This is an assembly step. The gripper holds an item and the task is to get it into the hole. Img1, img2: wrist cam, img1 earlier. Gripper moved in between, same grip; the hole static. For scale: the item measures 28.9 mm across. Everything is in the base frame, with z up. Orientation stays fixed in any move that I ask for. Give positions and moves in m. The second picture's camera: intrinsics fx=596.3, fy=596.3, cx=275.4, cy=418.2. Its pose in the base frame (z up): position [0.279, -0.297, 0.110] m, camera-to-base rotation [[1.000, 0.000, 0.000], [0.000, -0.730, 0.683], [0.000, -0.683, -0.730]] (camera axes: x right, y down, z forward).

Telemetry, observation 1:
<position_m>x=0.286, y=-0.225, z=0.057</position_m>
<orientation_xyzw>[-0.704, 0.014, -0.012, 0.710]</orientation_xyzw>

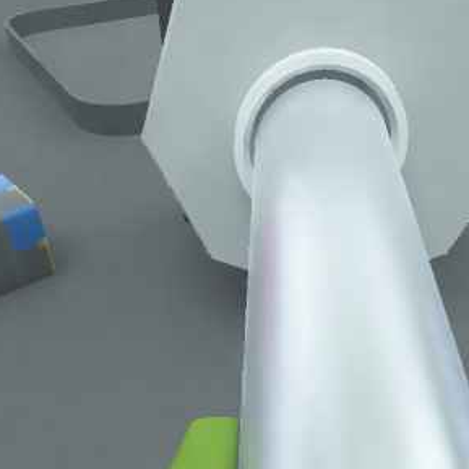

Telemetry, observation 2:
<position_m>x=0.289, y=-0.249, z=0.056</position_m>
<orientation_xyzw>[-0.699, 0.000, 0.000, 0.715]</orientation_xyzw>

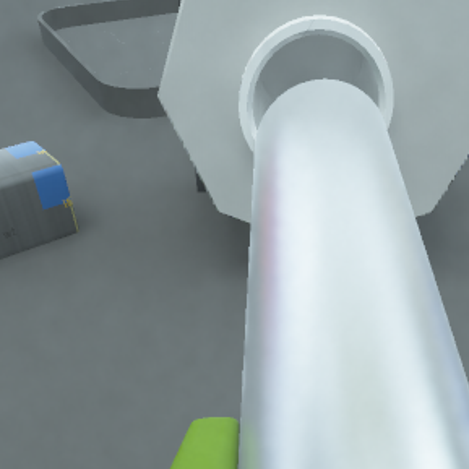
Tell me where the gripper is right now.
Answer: x=0.289, y=-0.249, z=0.056
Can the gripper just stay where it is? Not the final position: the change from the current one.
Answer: x=0.000, y=0.000, z=0.000
